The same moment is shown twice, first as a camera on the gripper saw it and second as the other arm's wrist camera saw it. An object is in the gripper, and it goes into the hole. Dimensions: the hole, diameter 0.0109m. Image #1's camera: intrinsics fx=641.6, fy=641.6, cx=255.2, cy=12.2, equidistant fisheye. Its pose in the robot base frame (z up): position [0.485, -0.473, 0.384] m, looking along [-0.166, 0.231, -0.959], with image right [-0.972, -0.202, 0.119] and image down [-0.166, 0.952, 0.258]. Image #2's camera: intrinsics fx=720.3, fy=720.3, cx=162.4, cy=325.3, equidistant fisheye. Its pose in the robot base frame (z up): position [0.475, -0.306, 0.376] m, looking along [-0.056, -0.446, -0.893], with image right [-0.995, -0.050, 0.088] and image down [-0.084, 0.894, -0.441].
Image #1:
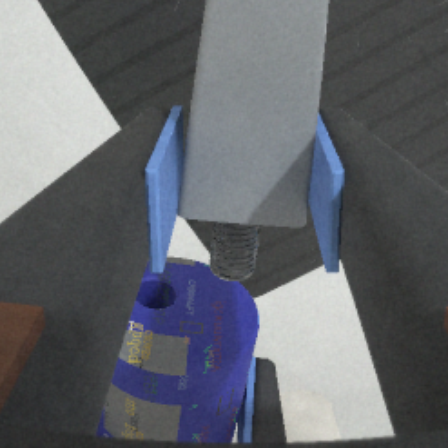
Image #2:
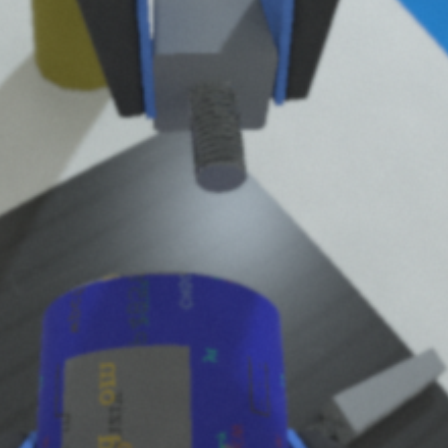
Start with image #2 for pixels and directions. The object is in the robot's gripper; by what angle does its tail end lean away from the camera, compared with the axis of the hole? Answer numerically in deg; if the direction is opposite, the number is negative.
0

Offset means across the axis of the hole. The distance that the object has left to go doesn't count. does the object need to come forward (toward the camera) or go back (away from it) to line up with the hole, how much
back, 14.7 mm

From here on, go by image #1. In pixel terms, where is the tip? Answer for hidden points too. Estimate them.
(231, 267)

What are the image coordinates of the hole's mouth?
(155, 292)

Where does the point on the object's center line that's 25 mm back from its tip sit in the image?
(243, 171)

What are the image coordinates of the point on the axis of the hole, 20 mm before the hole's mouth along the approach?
(160, 232)

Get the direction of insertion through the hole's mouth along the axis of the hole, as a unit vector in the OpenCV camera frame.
[-0.15, 0.94, 0.30]

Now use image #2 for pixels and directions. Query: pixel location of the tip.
(221, 179)

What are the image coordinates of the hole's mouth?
(133, 333)

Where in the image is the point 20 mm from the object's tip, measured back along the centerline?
(212, 98)

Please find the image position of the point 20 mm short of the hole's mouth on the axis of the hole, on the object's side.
(134, 241)

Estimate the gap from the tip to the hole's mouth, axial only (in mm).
24.4 mm

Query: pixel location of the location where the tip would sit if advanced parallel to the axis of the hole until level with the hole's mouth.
(227, 299)

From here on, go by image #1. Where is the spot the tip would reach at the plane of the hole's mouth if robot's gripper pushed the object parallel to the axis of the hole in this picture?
(218, 342)
